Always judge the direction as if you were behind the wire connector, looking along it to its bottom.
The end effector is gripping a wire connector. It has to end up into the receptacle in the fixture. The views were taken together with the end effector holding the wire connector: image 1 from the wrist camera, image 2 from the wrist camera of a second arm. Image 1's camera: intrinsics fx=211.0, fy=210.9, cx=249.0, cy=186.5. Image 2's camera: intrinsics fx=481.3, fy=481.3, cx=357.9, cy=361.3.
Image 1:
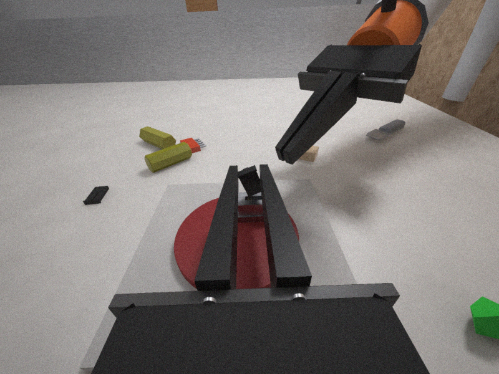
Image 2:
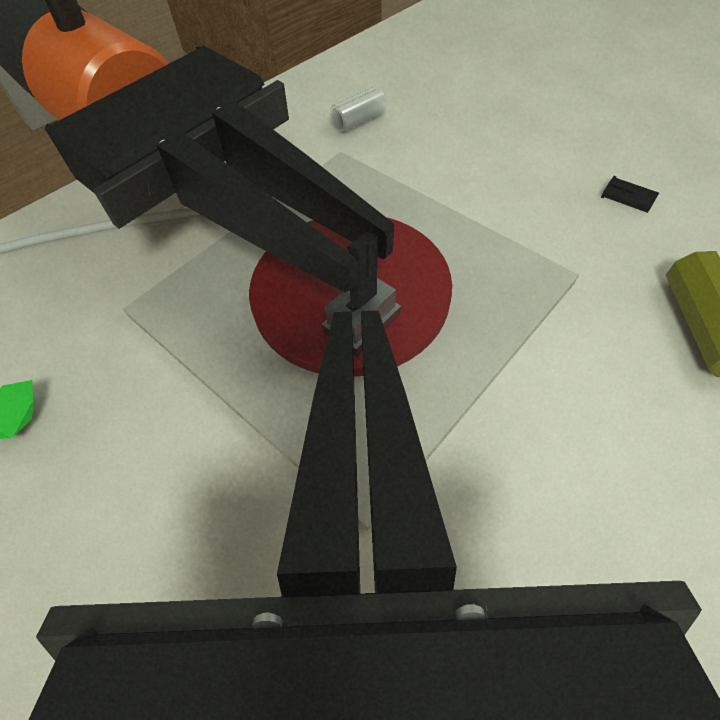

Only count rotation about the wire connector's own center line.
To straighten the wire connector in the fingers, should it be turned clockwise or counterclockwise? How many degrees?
Clockwise, 12 deg
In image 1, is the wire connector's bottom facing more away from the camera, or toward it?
Away
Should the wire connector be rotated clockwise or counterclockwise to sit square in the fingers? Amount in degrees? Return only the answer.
Clockwise, 12 deg
